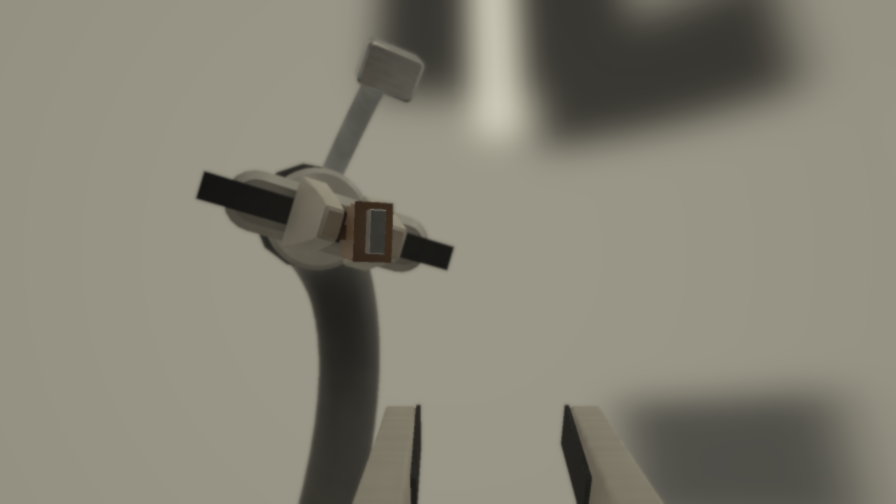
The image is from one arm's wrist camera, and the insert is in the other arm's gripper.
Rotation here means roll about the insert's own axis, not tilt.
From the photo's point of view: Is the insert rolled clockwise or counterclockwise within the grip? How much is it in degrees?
Counterclockwise, 14°
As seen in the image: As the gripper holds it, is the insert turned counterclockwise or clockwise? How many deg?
Counterclockwise, 14°
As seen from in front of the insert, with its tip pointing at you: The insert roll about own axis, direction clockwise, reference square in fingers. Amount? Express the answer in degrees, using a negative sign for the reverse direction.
-14
